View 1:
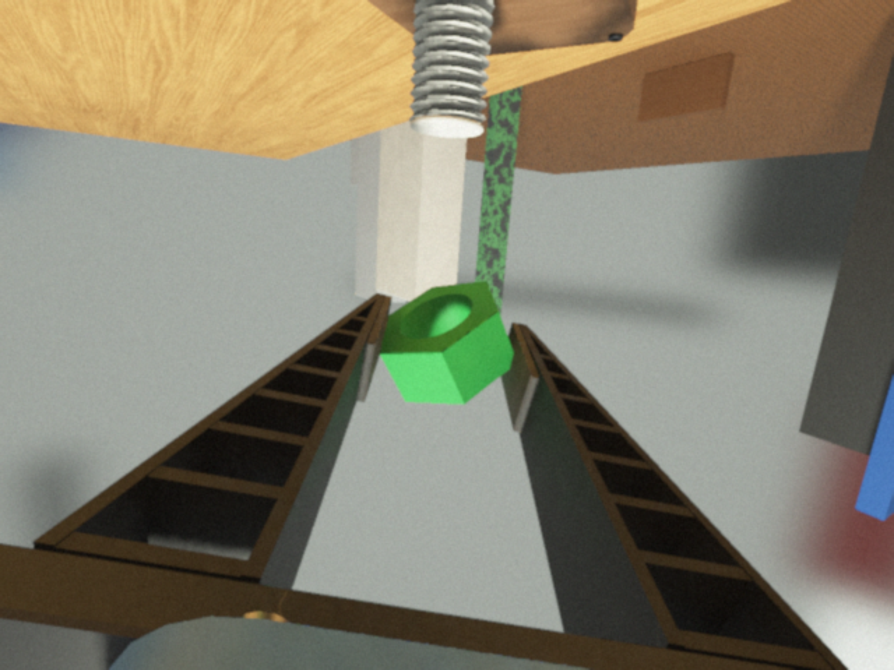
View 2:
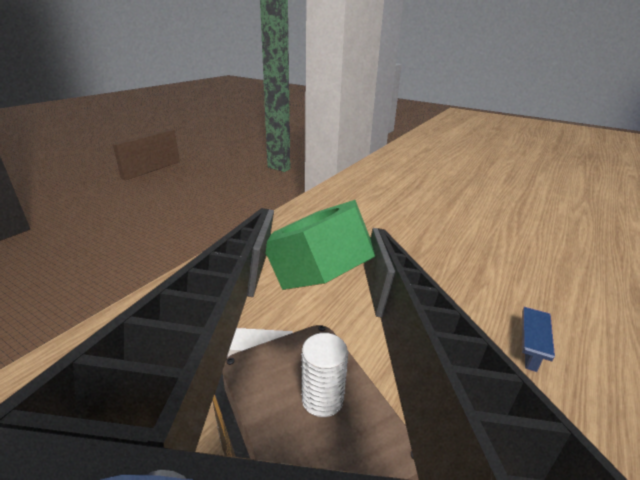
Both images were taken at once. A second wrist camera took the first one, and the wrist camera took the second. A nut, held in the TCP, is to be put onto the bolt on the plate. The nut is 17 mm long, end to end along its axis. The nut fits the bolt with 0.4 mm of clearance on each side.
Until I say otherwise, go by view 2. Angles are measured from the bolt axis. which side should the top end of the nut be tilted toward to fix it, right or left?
right
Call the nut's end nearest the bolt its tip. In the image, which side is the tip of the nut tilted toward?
Right
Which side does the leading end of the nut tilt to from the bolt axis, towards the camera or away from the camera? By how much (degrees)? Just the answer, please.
towards, 19°
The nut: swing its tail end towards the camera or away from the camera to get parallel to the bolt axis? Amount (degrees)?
towards, 19°
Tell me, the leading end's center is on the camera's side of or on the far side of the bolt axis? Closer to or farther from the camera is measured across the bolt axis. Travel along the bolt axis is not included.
camera's side
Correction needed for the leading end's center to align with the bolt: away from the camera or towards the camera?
away
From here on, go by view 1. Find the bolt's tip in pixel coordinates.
(446, 130)
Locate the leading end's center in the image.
(435, 315)
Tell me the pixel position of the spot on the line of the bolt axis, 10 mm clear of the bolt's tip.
(444, 170)
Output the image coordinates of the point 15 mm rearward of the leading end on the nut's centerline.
(454, 358)
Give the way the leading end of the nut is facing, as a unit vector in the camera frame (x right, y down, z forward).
[-0.34, -0.79, -0.50]
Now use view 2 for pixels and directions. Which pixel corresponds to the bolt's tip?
(325, 348)
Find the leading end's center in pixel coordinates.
(329, 265)
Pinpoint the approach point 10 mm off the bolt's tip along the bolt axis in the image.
(326, 331)
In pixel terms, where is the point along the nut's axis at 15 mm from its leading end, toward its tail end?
(312, 225)
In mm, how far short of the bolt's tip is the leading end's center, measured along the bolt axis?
47.6 mm
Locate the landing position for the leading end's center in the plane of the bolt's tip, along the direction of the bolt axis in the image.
(324, 362)
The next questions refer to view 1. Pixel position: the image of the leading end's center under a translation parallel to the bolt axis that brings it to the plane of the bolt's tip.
(447, 124)
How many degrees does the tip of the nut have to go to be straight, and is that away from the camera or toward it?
20°, away from the camera
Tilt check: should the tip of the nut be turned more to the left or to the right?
right
